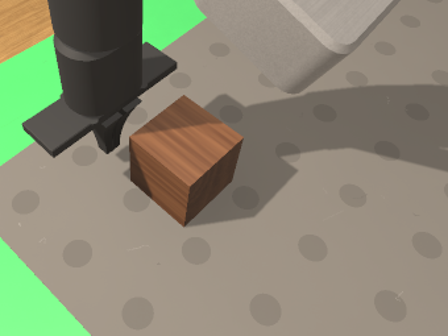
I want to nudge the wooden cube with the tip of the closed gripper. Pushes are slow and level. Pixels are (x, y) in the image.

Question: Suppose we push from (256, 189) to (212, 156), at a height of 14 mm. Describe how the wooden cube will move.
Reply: It slides, and turns counterclockwise by about 25° (seen from above).
